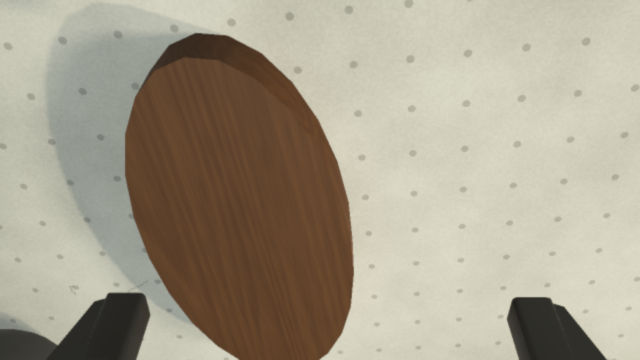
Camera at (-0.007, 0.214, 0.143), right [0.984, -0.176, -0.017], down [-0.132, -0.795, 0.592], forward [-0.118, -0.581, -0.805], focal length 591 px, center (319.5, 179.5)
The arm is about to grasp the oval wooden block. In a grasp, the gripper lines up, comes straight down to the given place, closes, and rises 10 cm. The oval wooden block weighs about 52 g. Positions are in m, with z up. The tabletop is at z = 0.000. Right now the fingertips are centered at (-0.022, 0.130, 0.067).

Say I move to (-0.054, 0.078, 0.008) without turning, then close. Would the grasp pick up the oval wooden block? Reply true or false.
true

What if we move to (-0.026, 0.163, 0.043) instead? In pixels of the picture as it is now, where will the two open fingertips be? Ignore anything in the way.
(98, 88) and (455, 91)
